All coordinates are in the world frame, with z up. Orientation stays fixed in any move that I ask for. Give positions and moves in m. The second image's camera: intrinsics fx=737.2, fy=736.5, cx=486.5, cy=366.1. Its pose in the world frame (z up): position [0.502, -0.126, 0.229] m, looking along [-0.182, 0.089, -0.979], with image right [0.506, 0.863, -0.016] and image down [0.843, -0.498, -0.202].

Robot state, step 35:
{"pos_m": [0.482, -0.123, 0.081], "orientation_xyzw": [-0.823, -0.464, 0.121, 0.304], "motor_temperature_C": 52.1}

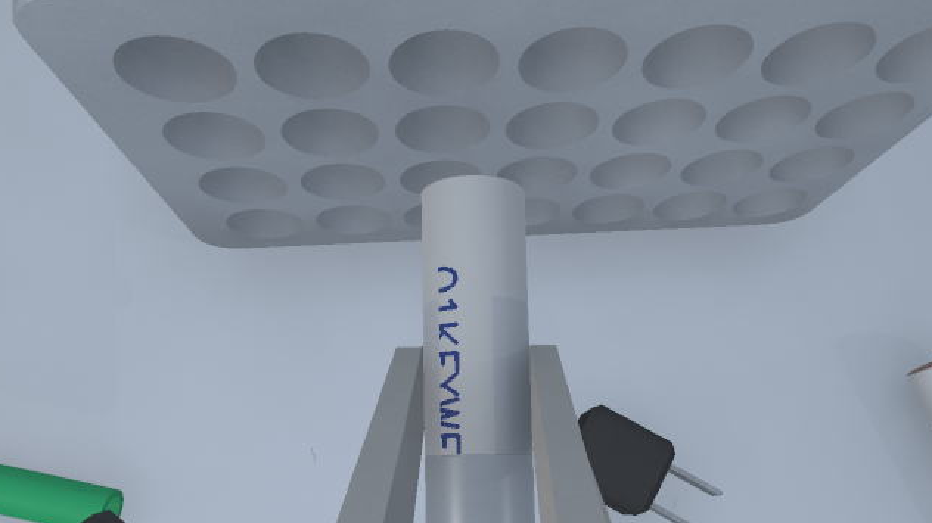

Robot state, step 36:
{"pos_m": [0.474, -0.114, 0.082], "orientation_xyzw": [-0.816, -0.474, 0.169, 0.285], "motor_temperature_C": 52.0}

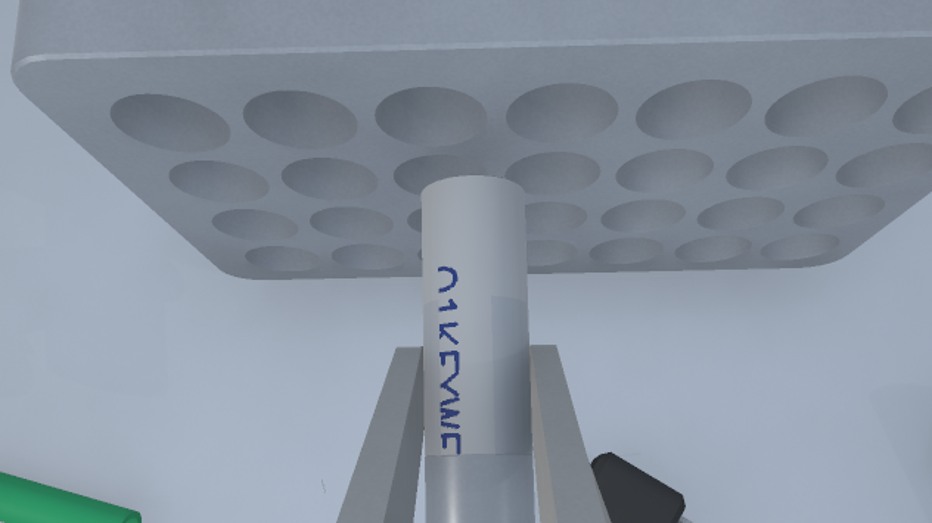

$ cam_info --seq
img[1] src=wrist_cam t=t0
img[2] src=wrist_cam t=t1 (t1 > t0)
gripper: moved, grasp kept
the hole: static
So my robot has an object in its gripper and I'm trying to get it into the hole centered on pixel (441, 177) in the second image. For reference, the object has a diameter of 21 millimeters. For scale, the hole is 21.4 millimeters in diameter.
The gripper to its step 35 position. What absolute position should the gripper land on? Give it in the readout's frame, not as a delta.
[0.482, -0.123, 0.081]

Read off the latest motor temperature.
52.0 C

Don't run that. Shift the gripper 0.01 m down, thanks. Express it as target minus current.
[0.000, 0.000, -0.010]
